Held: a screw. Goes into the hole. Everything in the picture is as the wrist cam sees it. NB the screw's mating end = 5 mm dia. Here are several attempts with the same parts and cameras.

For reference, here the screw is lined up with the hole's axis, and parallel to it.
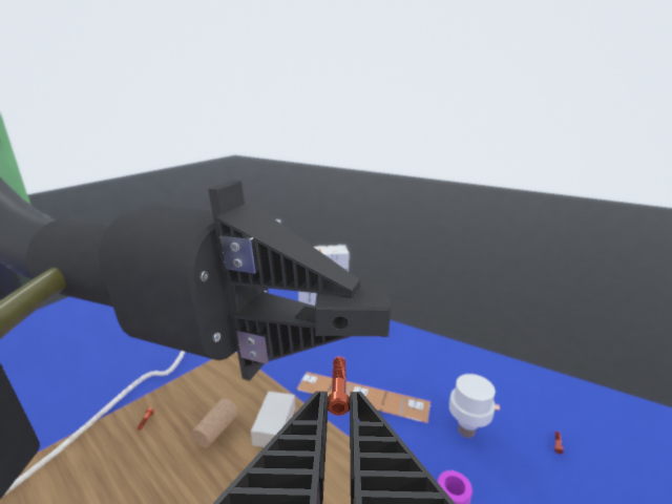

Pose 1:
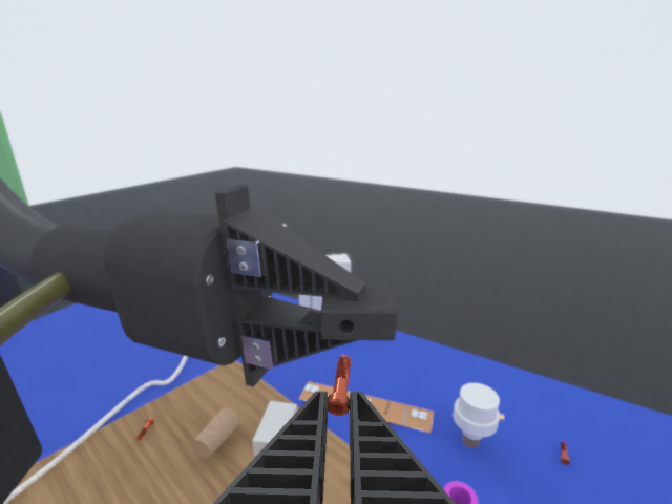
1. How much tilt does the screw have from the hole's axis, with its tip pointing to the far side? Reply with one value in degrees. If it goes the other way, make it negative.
-4

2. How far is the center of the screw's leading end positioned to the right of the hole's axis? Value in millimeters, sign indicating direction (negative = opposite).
-1

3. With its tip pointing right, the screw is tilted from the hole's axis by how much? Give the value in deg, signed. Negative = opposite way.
6
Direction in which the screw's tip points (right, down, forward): [0.13, -0.46, 0.88]
